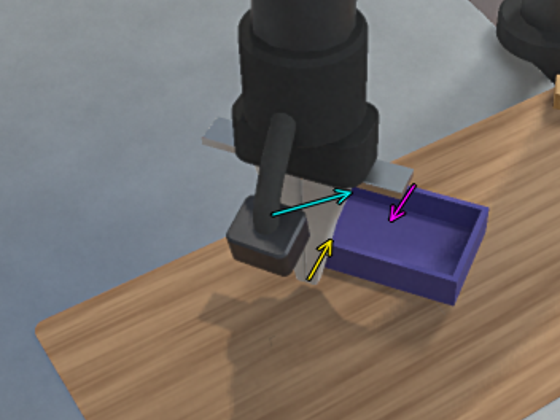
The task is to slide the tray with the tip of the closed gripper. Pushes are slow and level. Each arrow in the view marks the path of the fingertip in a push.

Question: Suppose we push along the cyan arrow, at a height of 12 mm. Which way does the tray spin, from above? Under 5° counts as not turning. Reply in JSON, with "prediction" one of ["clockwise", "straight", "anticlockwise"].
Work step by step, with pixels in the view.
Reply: The push goes from [272, 214] to [349, 192].
In the view, it goes mostly right.
The center of mass is at [384, 234].
The push's line passes above the center of mass.
Pushing right, above the center of mass, turns it clockwise.
Answer: {"prediction": "clockwise"}
